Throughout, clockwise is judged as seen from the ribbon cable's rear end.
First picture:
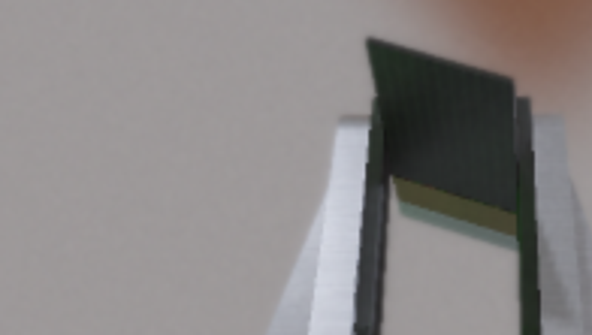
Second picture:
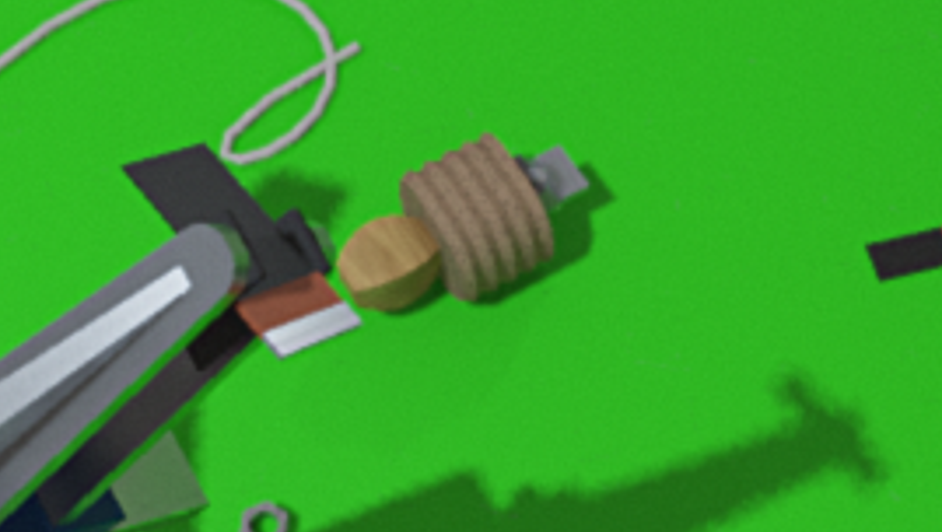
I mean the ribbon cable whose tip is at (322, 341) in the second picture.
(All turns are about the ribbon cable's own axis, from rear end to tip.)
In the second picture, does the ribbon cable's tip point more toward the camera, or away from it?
Toward
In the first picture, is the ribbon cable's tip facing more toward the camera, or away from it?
Away
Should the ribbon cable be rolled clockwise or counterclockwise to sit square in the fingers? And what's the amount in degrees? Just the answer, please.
Counterclockwise, 20°
